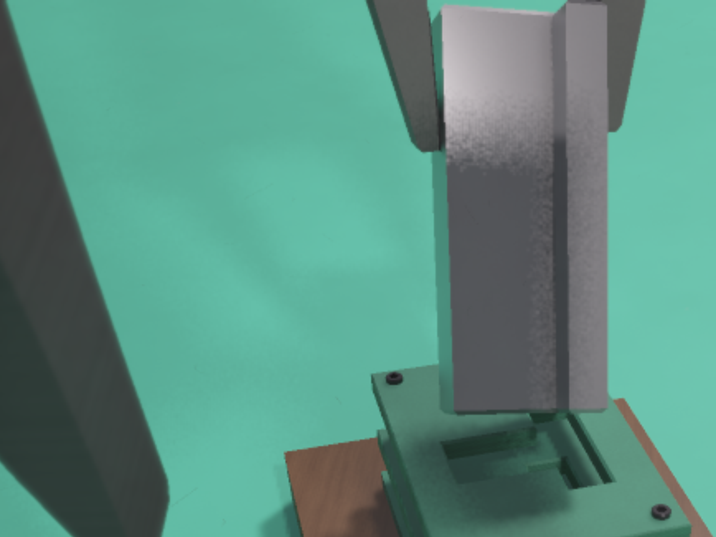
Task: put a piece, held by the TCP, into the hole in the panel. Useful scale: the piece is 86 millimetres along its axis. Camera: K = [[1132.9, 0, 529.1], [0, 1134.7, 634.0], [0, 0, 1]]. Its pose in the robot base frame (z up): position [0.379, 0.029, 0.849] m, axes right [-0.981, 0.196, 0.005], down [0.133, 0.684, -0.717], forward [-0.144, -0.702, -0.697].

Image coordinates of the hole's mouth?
(520, 450)

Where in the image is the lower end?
(516, 412)

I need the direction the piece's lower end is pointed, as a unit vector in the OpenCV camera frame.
[0.02, 0.97, 0.22]

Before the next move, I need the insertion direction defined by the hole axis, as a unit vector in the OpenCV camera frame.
[0.00, 0.72, 0.70]

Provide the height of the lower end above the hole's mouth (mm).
11

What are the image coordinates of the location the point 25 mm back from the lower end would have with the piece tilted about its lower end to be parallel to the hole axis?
(516, 317)

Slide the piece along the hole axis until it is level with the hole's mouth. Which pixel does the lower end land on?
(516, 451)

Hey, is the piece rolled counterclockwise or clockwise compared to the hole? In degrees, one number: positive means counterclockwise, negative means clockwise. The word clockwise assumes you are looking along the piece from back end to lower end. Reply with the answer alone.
0.1

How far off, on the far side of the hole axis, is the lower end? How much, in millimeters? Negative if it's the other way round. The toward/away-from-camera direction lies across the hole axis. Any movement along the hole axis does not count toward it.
0

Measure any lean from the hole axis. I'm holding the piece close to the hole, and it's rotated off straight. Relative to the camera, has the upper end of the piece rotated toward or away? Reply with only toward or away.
away

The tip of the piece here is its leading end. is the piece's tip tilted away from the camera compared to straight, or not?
no

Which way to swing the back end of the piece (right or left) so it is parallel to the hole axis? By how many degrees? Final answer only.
0.9 degrees right

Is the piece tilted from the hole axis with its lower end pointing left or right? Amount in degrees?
0.9 degrees right

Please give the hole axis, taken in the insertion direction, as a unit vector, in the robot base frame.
[0.00, 0.00, -1.00]

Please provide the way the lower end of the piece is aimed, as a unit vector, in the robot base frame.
[0.08, 0.51, -0.85]

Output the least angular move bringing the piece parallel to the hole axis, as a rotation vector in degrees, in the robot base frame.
[-31, 5, 0]
